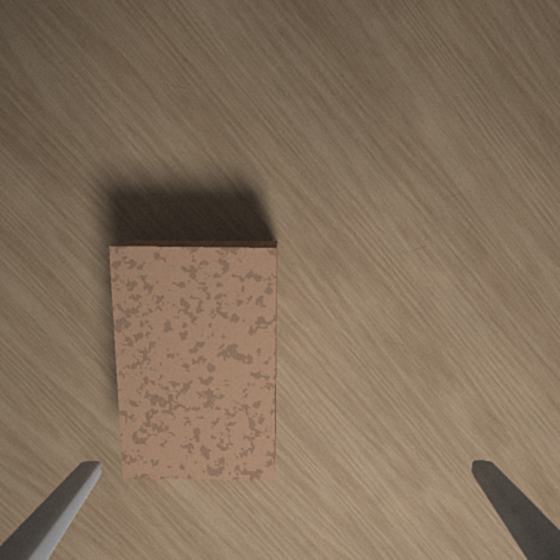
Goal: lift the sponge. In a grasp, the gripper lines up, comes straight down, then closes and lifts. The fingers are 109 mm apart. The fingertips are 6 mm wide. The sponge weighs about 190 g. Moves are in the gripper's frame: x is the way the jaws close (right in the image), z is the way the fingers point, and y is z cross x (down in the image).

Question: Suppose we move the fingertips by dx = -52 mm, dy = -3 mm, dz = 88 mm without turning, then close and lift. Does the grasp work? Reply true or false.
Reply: true

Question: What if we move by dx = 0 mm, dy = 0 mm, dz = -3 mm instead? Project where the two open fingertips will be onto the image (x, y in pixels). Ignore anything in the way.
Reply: (96, 474) and (476, 474)

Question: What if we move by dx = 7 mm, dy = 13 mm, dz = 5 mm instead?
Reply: (133, 497) and (484, 497)

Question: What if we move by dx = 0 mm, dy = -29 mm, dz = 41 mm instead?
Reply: (139, 330) and (430, 329)

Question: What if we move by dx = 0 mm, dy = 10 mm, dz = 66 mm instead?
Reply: (163, 399) and (407, 398)

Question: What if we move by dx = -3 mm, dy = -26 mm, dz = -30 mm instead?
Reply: (20, 442) and (524, 441)

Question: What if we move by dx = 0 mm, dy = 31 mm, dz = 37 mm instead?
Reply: (146, 481) and (425, 481)

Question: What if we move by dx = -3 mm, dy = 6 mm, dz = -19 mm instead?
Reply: (59, 533) and (488, 533)
